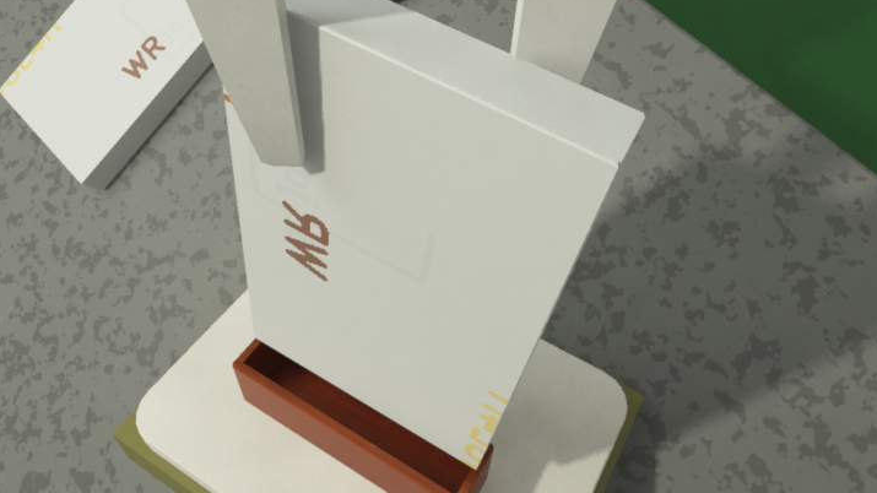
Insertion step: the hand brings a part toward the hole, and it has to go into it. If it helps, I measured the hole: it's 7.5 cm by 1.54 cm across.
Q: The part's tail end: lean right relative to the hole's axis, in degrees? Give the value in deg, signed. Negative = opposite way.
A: 5
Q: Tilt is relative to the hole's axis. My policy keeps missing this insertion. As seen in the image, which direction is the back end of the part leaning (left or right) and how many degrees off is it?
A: Right, 5 degrees
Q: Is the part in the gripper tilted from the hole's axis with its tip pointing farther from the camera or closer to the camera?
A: farther
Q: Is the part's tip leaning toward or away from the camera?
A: It's leaning away from the camera.
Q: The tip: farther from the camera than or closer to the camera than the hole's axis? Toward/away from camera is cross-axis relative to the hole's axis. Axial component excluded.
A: farther
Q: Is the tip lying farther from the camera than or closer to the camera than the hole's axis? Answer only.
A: farther
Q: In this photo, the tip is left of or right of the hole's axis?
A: right
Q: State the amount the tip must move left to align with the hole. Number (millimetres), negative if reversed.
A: 5
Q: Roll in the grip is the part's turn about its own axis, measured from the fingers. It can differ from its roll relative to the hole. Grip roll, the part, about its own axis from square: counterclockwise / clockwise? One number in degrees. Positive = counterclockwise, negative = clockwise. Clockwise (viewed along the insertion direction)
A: -28
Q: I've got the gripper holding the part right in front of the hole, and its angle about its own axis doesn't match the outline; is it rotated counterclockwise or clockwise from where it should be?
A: It's rotated 2° counterclockwise from where it should be.
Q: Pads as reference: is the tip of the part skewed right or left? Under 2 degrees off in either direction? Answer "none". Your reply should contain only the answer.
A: left
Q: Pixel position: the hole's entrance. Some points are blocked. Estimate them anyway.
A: [358, 403]
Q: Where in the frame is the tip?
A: [373, 381]
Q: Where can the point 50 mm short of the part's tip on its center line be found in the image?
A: [387, 284]
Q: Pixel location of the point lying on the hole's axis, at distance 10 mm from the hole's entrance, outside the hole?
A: [356, 387]
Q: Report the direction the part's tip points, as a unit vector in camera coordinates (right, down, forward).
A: [-0.14, 0.66, 0.74]
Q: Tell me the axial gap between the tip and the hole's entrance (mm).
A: 9 mm
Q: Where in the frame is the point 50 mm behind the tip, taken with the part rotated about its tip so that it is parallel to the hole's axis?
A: [366, 279]
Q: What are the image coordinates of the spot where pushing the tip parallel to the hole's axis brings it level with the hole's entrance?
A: [374, 396]
